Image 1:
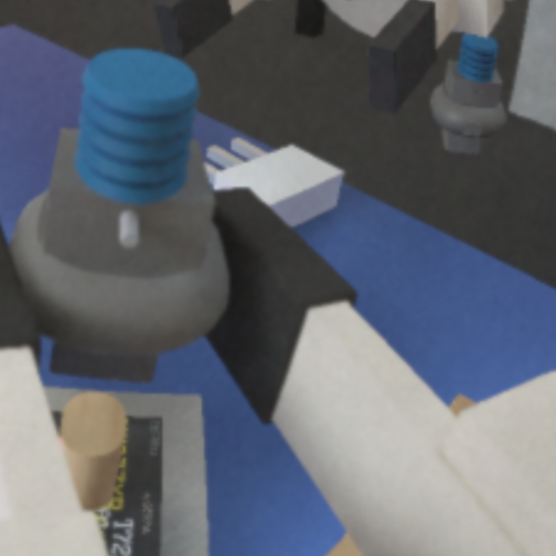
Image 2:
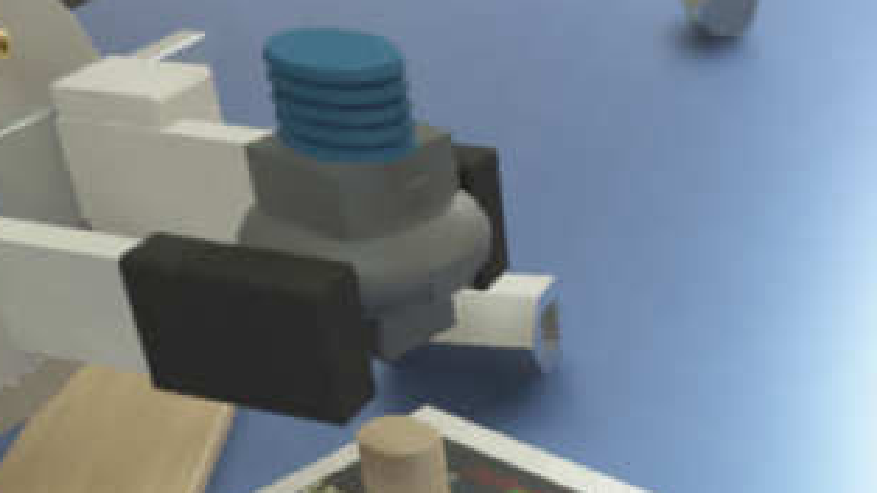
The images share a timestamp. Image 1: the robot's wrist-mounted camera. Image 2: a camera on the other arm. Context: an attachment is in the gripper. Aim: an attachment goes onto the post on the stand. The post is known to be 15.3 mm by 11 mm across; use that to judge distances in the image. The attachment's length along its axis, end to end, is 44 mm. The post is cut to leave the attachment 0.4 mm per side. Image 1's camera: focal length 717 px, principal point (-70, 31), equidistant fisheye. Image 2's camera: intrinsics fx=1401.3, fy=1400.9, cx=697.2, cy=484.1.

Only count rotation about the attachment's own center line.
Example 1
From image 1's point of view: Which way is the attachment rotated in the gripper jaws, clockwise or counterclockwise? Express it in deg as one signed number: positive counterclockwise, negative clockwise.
-18.7

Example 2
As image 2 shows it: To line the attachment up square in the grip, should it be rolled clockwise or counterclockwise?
counterclockwise

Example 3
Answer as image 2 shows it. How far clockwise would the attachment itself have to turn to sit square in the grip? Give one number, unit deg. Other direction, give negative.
-18.7
